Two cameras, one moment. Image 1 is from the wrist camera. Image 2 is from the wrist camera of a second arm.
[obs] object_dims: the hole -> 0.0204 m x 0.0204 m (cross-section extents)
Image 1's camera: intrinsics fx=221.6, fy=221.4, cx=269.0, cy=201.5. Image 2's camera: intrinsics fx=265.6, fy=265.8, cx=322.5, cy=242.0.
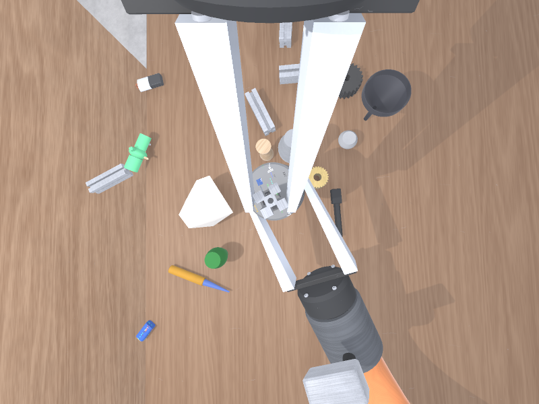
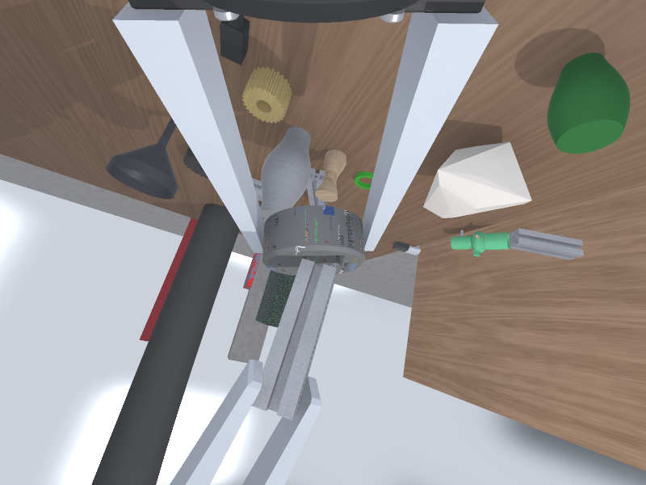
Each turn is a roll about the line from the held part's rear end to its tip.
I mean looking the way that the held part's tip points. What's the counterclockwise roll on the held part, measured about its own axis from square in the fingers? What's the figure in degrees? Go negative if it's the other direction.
27
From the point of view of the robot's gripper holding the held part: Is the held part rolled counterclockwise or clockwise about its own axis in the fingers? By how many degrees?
27° counterclockwise
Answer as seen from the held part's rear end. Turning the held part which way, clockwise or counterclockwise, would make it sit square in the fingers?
Clockwise
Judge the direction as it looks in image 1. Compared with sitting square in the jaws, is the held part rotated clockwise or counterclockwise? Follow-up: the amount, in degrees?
27° counterclockwise
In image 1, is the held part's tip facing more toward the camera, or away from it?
Away
